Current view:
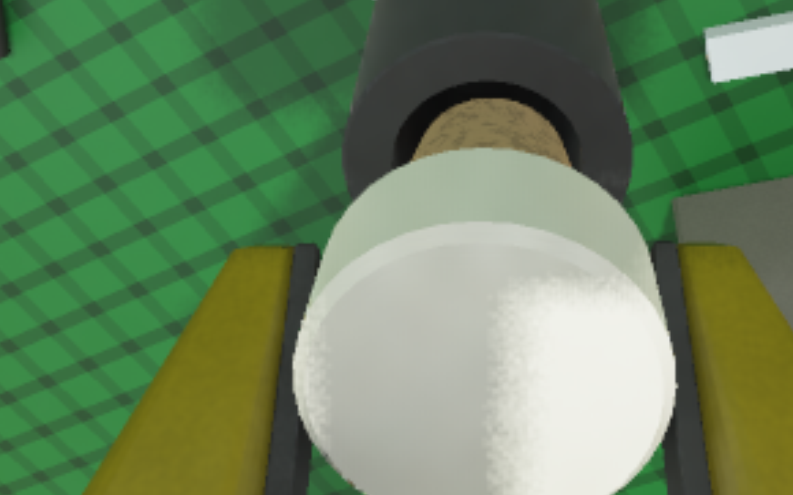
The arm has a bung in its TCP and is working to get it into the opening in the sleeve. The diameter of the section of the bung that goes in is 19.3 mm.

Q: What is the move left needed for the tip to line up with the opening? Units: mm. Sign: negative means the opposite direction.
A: 0

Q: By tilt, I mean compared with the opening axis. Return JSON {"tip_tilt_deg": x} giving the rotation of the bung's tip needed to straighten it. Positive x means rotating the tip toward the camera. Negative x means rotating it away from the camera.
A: {"tip_tilt_deg": 5}

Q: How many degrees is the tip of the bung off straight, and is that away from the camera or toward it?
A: 5°, away from the camera

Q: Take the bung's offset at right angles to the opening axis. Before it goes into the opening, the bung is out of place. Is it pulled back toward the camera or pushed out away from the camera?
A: Pulled back
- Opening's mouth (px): (487, 165)
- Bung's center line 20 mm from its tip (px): (487, 277)
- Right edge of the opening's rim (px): (583, 164)
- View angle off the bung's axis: 27°
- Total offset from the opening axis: 1 mm
